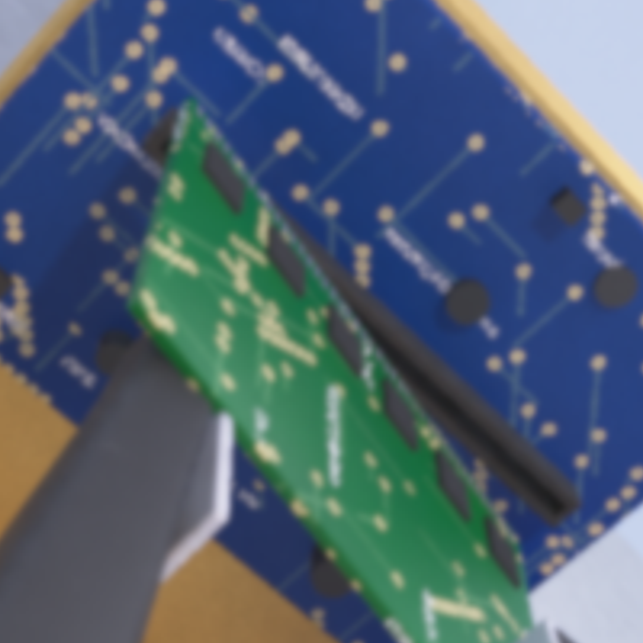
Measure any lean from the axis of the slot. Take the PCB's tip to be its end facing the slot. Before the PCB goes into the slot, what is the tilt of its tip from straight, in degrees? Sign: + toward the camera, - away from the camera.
+2°

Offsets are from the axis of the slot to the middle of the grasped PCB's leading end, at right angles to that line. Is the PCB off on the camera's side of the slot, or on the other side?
the camera's side

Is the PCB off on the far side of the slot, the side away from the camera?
No

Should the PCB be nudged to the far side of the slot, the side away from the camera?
Yes

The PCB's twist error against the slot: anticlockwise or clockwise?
The twist error is clockwise.

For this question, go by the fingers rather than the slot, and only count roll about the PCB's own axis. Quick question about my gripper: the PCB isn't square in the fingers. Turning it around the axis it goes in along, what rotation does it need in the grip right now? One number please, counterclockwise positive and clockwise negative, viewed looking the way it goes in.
12°

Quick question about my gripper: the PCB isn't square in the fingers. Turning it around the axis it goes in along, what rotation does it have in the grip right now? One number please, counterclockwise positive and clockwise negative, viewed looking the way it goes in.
-12°

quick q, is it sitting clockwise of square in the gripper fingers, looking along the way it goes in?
yes

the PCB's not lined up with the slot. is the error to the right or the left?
to the left
